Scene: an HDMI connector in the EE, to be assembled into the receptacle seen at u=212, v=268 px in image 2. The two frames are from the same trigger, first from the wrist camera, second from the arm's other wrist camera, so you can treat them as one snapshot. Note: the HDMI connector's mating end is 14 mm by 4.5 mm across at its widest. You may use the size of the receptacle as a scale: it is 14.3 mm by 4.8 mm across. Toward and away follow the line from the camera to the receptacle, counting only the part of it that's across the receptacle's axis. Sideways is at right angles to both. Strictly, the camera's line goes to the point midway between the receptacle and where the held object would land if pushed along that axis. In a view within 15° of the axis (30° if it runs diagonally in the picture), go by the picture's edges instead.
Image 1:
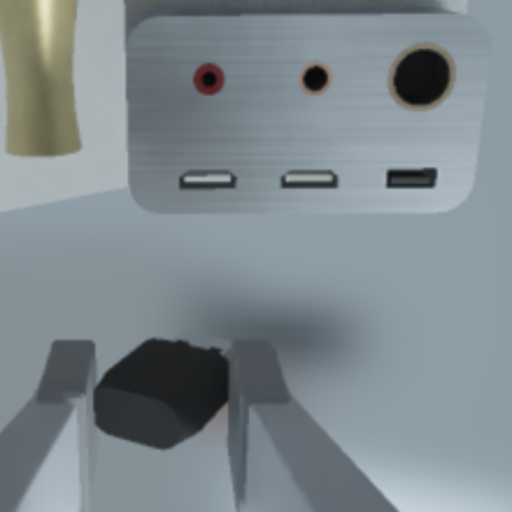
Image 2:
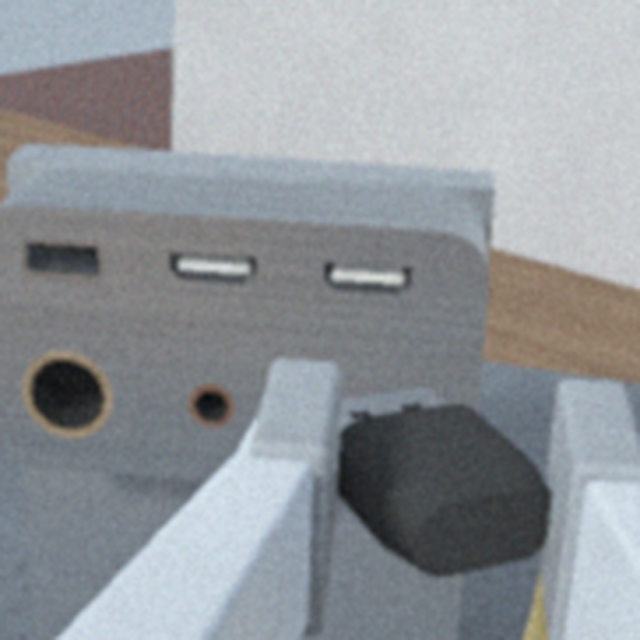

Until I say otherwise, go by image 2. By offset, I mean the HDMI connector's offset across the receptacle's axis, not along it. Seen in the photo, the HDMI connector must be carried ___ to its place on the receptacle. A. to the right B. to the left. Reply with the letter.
B
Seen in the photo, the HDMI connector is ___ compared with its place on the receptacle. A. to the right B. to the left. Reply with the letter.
A
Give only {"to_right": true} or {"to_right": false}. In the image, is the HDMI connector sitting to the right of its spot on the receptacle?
{"to_right": true}
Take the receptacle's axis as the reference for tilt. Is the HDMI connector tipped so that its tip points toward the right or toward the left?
Its tip points toward the left.
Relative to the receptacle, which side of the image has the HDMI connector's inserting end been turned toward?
Left
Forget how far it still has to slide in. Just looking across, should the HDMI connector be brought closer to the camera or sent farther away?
farther away
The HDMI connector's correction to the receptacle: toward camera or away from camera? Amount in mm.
Away from camera, 17.3 mm.
